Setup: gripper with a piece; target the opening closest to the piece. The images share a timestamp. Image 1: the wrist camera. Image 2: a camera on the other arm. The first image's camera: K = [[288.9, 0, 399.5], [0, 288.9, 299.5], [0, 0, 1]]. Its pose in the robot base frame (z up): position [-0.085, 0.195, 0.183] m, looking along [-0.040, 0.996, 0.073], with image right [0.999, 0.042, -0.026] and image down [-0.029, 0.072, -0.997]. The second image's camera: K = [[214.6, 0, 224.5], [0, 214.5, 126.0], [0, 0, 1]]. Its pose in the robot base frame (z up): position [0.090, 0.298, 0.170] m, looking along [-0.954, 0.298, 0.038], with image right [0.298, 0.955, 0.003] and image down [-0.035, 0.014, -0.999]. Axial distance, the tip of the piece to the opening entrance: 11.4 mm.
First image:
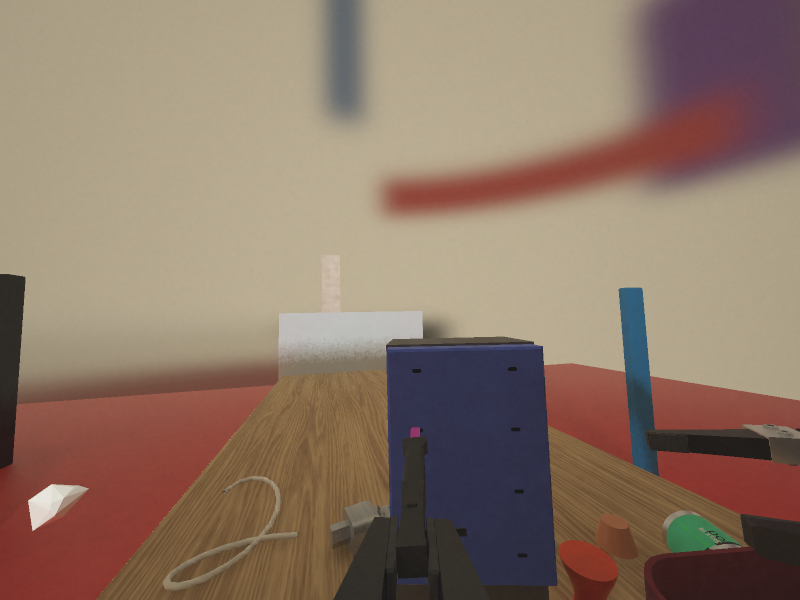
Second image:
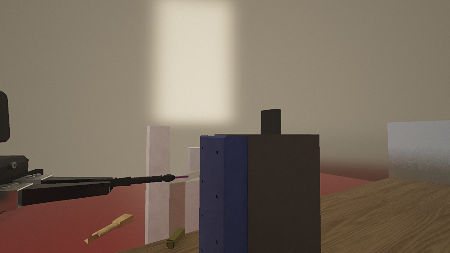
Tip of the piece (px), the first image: (415, 429)
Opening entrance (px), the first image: (418, 430)
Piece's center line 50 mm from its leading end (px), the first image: (413, 509)
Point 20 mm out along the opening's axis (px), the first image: (419, 449)
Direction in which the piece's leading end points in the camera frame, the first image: [0.06, 0.04, 1.00]
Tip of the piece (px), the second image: (188, 176)
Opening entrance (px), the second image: (202, 181)
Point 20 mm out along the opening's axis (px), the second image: (177, 183)
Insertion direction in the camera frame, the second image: [0.95, 0.01, 0.30]
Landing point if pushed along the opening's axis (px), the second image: (202, 175)
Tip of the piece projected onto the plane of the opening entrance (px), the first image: (415, 420)

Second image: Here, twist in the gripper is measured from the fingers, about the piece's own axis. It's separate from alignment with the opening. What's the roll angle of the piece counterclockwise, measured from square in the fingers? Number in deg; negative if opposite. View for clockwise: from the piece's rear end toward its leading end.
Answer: 6

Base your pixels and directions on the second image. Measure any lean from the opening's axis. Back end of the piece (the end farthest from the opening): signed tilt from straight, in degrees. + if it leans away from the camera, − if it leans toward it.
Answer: 2°

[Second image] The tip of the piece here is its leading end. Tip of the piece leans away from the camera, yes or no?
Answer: No

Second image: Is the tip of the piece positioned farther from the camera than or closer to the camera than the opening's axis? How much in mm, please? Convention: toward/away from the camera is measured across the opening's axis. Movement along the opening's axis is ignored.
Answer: 0 mm

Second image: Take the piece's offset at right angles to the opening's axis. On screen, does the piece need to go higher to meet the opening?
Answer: No

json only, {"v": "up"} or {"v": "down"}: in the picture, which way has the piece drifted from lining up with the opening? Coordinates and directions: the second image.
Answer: {"v": "up"}
